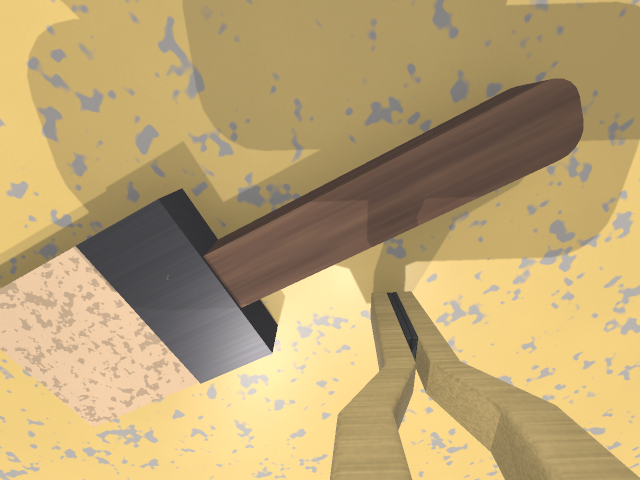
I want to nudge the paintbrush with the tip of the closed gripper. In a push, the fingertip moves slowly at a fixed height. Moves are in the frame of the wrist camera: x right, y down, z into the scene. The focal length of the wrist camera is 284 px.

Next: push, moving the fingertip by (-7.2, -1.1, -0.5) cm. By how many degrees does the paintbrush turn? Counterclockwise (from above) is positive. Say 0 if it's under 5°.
0

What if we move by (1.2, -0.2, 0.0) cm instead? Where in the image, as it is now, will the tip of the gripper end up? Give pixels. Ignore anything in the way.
(429, 297)
